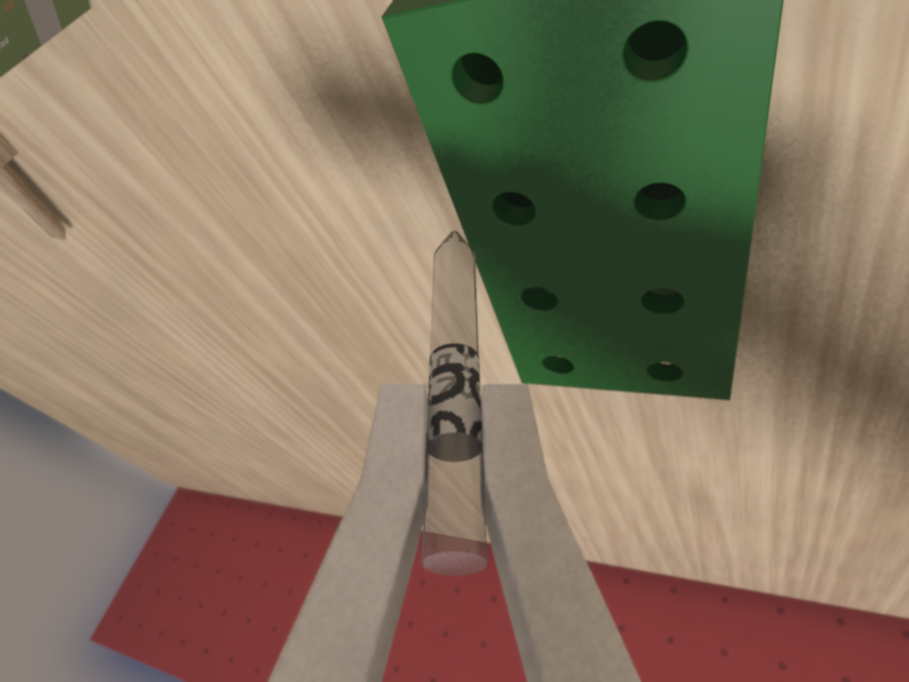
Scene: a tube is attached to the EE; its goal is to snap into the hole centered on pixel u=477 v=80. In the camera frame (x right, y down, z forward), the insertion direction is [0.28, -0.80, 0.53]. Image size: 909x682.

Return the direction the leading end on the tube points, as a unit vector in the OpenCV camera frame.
[0.00, -0.75, 0.67]
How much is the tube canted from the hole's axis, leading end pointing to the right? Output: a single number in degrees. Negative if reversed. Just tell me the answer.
-13
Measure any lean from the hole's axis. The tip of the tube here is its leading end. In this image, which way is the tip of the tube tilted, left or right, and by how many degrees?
Left, 13 degrees
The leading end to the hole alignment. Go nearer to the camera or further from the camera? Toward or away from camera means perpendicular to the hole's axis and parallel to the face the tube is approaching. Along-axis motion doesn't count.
Nearer
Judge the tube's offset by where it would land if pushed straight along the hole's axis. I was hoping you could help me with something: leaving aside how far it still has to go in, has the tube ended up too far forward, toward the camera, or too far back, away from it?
back
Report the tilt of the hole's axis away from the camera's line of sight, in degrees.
34
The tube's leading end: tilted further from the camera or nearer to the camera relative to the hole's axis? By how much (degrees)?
13° further
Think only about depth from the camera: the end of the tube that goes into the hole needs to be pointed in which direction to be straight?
Toward the camera
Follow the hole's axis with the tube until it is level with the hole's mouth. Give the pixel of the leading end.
(475, 181)
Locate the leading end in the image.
(454, 234)
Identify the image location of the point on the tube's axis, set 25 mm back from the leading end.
(454, 310)
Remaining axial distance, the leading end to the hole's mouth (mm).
19.1 mm
